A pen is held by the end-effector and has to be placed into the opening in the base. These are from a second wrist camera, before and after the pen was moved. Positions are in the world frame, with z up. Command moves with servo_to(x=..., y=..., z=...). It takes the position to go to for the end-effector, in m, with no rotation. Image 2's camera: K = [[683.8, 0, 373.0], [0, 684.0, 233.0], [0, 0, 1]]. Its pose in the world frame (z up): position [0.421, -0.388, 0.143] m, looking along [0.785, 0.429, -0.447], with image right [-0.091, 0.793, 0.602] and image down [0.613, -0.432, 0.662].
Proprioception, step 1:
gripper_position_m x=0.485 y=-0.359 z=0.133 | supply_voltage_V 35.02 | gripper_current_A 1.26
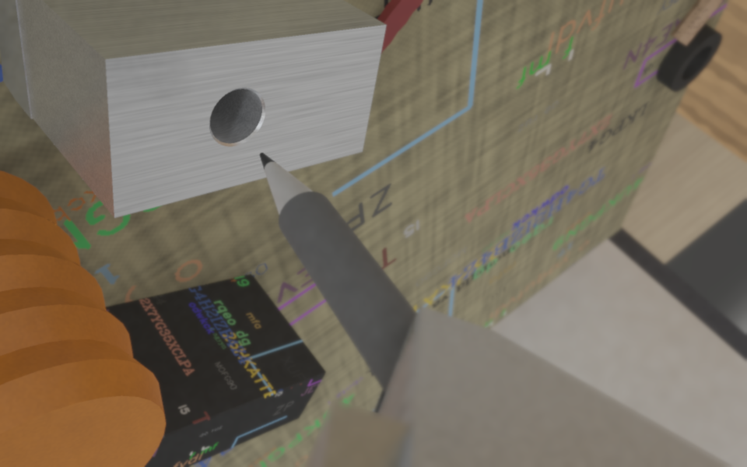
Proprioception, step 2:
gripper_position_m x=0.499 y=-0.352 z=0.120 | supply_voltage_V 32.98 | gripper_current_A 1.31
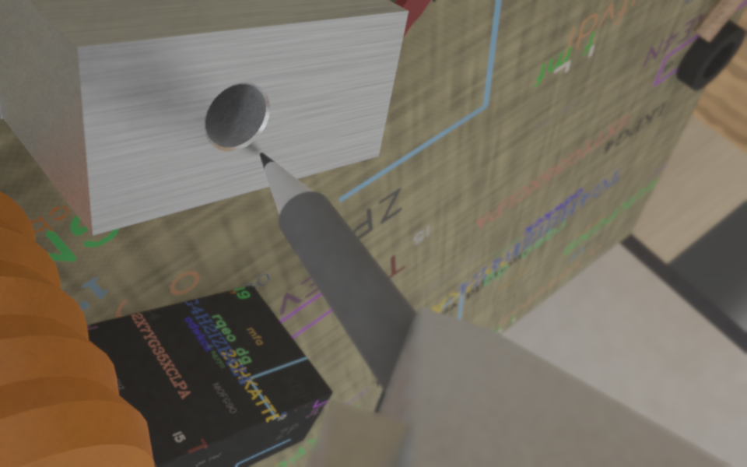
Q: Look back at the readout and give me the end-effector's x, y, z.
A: x=0.499 y=-0.352 z=0.120

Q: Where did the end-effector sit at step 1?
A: x=0.485 y=-0.359 z=0.133

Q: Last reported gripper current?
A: 1.31 A

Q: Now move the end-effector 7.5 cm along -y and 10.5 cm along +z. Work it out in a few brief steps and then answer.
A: Now at x=0.499 y=-0.352 z=0.120
Move by x=0.000 y=-0.075 z=0.105
x: 0.499 + 0.000 = 0.499
y: -0.352 - 0.075 = -0.427
z: 0.120 + 0.105 = 0.225
Final answer: servo_to(x=0.499, y=-0.427, z=0.225)
